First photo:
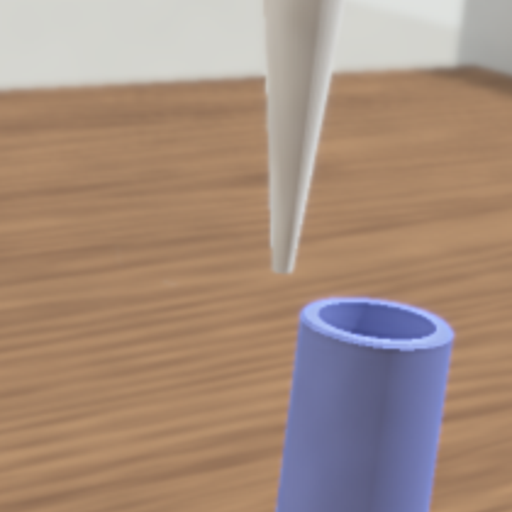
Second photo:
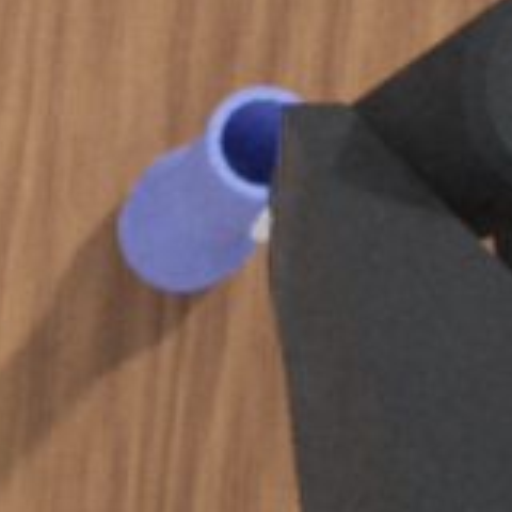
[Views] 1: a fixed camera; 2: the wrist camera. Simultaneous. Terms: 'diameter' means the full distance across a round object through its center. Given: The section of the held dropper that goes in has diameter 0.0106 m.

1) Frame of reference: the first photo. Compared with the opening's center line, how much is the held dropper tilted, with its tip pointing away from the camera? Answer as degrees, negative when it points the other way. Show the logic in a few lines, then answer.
If it were straight, the held dropper would be seen about 74° from end-on
It's seen about 72° from end-on
Its tail end leans 74 - 72 = 2° closer to the camera, so its tip points farther from the camera
Answer: 2
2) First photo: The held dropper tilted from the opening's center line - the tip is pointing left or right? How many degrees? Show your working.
Tip at (282, 270)
20 mm back along its center line: (297, 79)
If it were straight, that would be at (305, 79)
The difference has a component of 7.4 px left
At about 9.98 px/mm, that's 7.4 / 9.98 = 0.7 mm
Its tail end leans asin(0.7 / 20) = 2° that way, so its tip points right
Answer: Right, 2 deg
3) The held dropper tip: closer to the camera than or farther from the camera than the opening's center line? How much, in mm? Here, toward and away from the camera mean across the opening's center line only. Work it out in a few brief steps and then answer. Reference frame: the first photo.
The first photo: tip at (282, 270), opening at (377, 320)
The second photo: tip at (258, 233), opening at (264, 142)
Let g be the gap along the axis, d the offset away from the first photo's camera, and s the offset to the right in the first photo
s ≈ -10.5 mm
In the first photo it looks 3.7 mm out along the axis: 0.96 g + 0.28 d + 0.01 s = 3.7
In the second photo it looks 7.8 mm across the axis (right is positive): -0.99 d + 0.14 s = 7.8
Solving: g = 6.7 mm, d = -9.4 mm
Answer: Closer, 9.4 mm
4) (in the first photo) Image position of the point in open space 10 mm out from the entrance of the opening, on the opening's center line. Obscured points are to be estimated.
(388, 230)
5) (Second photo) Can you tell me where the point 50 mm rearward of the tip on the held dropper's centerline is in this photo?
(363, 187)
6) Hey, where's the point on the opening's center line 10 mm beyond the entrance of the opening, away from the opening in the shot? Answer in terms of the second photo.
(280, 127)
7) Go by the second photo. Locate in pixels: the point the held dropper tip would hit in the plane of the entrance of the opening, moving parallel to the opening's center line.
(248, 239)
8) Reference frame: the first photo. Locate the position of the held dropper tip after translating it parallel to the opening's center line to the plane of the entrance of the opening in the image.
(274, 333)
